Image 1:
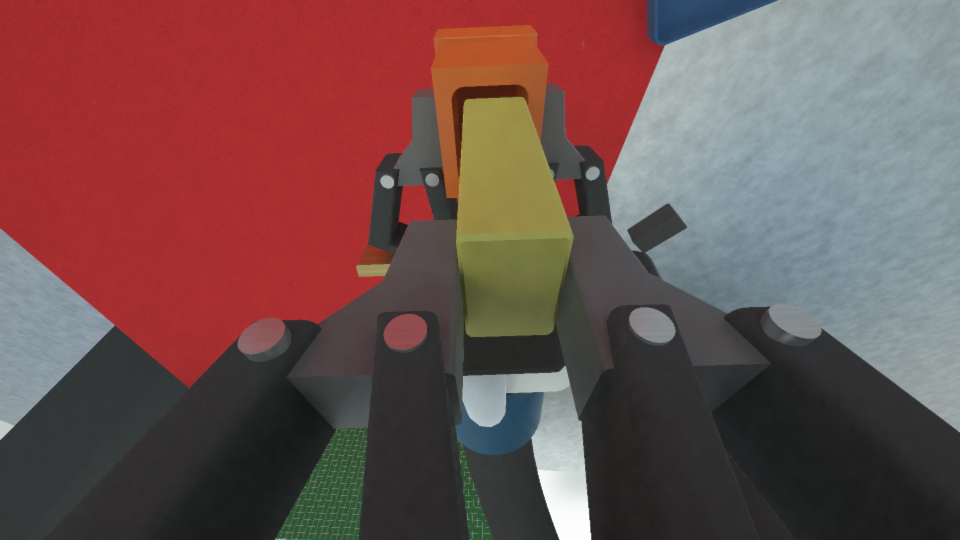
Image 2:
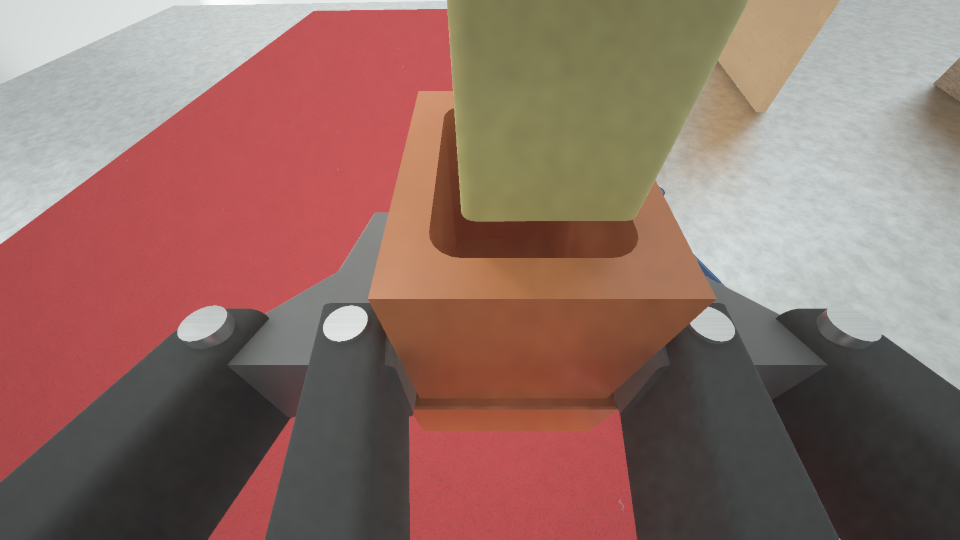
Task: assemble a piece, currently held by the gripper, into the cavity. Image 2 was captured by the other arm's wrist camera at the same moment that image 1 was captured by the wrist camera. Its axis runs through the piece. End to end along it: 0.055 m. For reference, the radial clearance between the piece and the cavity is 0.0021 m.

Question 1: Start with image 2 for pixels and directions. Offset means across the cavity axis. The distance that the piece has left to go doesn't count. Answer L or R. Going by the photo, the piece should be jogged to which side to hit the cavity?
L

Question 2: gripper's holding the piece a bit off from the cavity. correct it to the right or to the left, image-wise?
to the left
